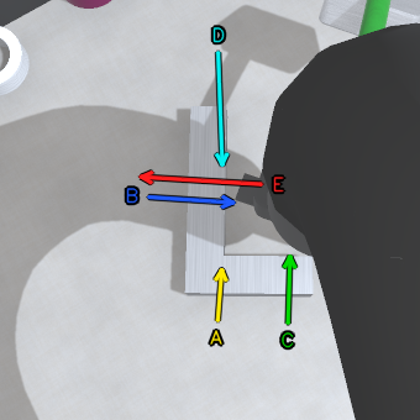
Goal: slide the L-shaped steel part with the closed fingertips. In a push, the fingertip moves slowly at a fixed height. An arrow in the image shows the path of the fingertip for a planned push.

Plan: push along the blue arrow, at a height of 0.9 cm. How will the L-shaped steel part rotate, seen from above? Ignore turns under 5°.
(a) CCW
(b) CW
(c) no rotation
b
